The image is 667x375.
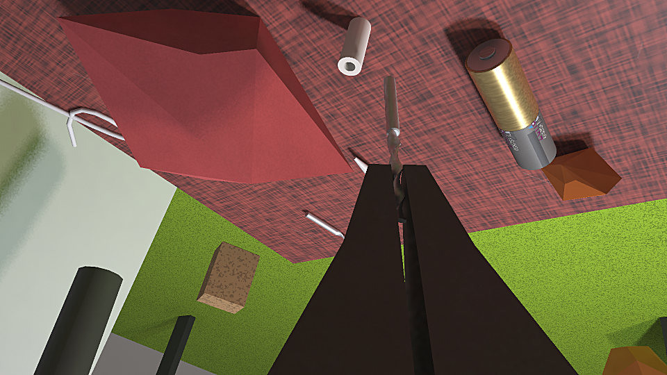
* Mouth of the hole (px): (349, 66)
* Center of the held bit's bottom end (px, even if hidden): (389, 80)
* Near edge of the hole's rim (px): (350, 62)
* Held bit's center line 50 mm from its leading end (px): (397, 184)
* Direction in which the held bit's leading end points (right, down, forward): [0.03, -0.75, 0.66]
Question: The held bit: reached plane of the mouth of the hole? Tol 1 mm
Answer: No
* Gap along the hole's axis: 10.1 mm
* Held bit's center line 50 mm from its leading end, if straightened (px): (366, 195)
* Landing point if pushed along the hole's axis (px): (392, 60)
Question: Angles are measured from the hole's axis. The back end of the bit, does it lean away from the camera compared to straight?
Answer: No
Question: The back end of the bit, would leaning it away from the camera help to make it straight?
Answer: Yes
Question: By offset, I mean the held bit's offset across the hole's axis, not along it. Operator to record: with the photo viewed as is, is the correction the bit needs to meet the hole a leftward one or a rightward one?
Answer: Leftward
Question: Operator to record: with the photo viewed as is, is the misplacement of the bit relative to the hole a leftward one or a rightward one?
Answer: Rightward
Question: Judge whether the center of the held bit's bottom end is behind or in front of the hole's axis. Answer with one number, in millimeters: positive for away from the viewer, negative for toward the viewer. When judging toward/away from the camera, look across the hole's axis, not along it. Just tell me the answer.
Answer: -7.4
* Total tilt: 12 degrees
